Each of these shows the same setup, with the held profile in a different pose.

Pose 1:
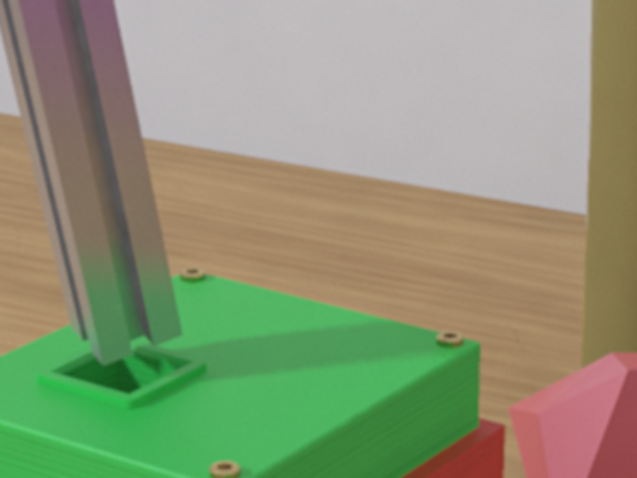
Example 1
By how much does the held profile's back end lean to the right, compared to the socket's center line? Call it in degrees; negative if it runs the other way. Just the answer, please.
-9
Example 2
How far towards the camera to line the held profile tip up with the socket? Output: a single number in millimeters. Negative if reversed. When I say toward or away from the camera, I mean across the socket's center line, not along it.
1.7
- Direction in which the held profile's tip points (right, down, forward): [0.09, 0.81, 0.57]

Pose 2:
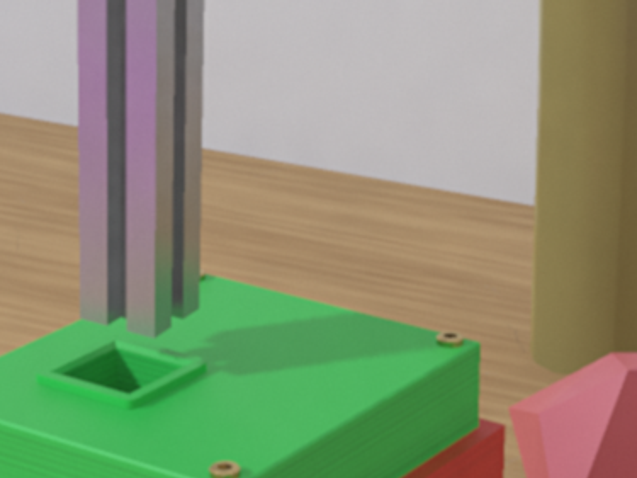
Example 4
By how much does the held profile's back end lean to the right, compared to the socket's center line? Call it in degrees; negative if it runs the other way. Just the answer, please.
2
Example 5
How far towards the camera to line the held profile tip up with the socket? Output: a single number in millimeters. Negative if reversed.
5.3
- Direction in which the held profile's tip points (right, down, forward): [-0.07, 0.89, 0.44]

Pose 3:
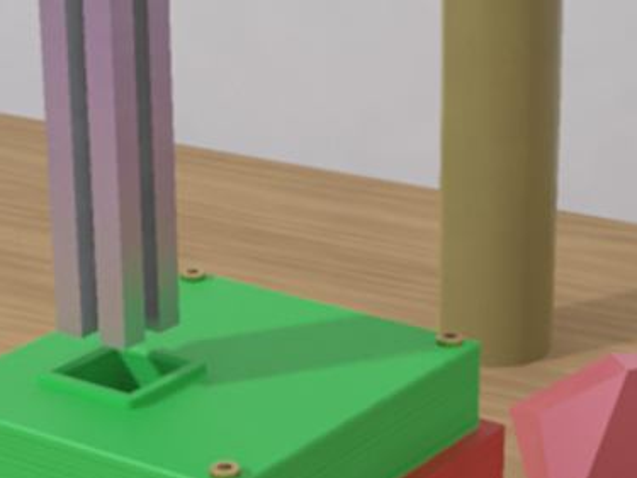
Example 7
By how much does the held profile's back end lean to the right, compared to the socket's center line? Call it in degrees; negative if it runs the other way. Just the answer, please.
0
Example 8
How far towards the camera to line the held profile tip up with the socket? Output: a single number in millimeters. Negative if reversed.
0.2
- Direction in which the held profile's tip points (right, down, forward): [-0.03, 0.91, 0.40]
